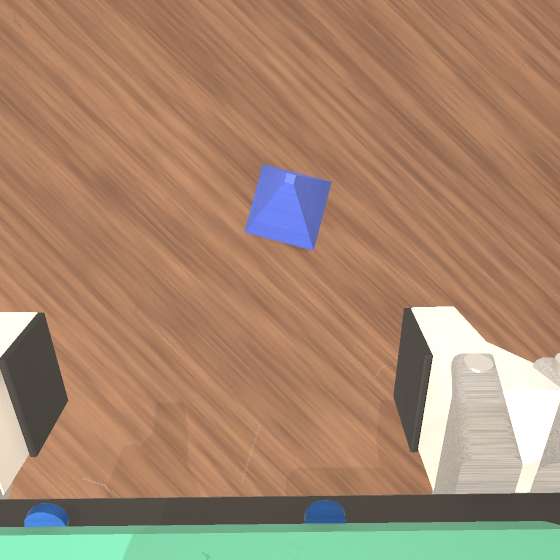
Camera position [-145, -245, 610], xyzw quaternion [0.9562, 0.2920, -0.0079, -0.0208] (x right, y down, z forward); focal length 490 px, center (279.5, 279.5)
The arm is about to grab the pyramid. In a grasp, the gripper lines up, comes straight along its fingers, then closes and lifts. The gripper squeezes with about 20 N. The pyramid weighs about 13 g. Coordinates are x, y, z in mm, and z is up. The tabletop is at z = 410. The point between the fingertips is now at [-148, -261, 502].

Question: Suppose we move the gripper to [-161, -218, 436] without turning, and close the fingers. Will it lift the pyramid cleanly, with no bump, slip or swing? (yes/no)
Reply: yes

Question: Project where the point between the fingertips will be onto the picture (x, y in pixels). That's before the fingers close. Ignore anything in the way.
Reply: [285, 213]
